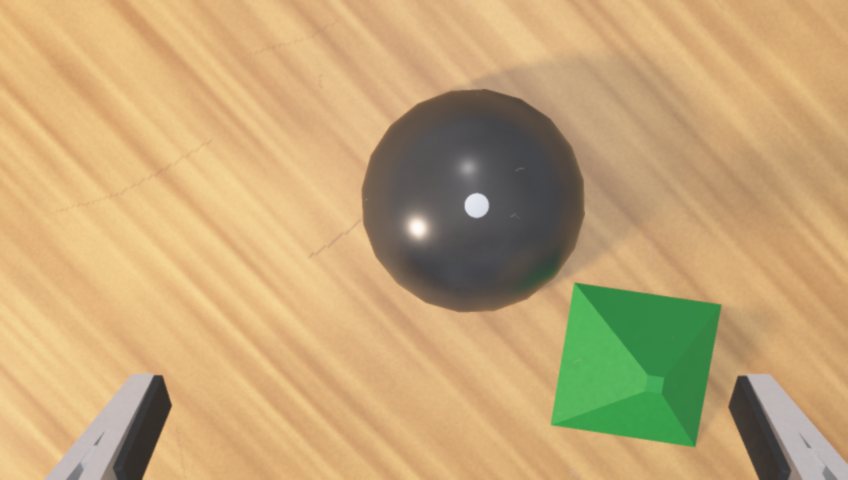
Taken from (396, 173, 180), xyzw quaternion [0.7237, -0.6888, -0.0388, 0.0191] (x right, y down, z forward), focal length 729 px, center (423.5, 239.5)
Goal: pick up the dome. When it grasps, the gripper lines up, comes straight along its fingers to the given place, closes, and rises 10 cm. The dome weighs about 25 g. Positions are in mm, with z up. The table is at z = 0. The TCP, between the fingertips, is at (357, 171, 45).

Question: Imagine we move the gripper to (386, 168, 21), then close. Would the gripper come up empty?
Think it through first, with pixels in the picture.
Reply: Open fingertips: (226, 230) and (714, 227)
Their height above the table: 21 mm
Way in: clear.
The fingers overlap it by 6 mm from their tips.
They meet a corner or a slope.
That's too steep for friction to hold.
Answer: Yes.

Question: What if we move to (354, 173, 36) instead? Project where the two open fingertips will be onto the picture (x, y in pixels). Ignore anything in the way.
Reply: (177, 389) and (705, 390)

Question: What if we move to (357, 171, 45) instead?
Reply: (171, 389) and (735, 390)

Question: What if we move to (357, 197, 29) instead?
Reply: (79, 360) and (577, 361)

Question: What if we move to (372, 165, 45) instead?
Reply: (202, 314) and (772, 313)
